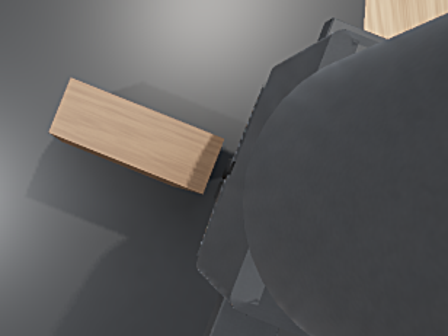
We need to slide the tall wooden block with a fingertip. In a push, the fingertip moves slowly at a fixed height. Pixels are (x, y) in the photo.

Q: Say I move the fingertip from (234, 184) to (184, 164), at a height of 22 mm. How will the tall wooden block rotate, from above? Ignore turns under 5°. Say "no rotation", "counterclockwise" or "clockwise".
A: no rotation
